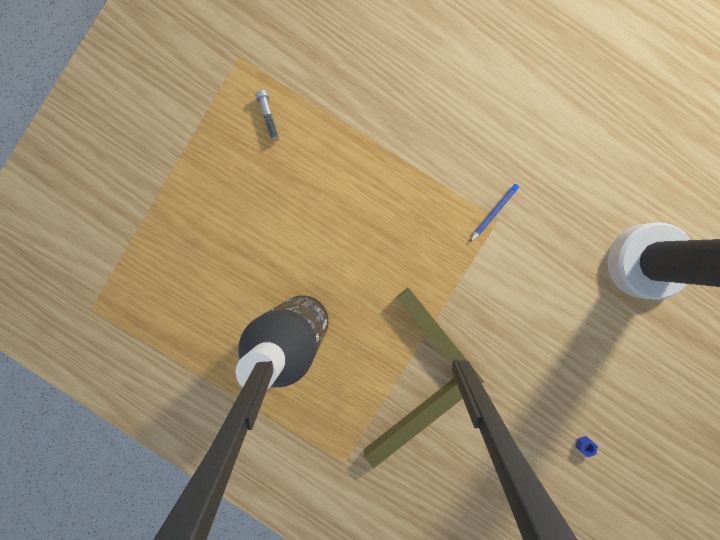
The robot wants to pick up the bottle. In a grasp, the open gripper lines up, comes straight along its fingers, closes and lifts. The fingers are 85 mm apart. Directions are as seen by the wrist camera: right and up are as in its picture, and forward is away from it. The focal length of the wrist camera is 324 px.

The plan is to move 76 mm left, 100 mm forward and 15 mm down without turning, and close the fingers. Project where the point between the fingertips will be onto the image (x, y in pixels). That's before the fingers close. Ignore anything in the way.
(264, 346)

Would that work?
Yes

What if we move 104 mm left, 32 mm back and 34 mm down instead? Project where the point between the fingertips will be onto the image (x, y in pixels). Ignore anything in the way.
(86, 480)

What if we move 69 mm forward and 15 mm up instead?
(361, 314)

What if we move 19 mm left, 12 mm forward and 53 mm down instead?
(326, 461)

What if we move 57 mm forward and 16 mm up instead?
(361, 314)

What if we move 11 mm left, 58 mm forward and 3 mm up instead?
(345, 334)

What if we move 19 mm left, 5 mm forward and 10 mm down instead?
(322, 382)

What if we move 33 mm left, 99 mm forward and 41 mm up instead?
(319, 275)

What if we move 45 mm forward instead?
(361, 343)
